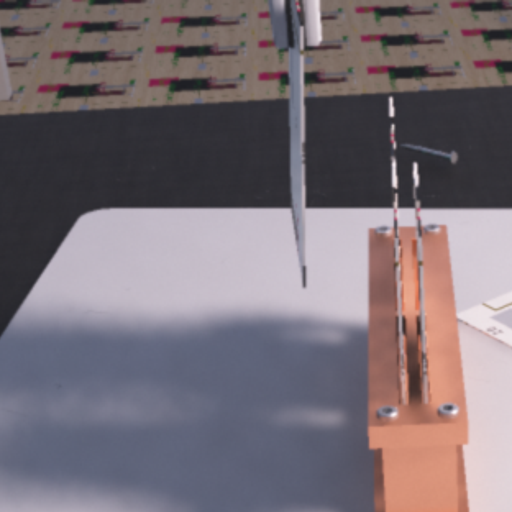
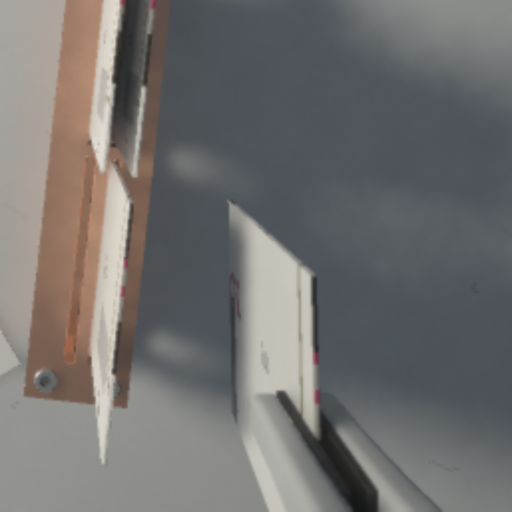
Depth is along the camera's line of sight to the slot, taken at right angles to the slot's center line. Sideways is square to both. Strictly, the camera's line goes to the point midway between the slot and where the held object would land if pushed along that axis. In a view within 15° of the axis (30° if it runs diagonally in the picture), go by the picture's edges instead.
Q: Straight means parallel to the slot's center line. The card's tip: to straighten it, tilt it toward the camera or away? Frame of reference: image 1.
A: Toward, by 4°.
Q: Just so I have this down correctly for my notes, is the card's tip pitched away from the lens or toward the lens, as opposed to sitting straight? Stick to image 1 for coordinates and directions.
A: Away
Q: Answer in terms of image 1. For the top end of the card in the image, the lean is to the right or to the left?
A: right
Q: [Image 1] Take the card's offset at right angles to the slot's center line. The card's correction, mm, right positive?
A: 40 mm
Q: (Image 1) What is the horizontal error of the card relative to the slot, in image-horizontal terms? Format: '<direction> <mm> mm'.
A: left 40 mm
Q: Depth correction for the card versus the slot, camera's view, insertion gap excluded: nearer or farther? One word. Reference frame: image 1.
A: nearer
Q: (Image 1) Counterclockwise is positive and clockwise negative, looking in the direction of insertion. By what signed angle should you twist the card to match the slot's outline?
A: -6°
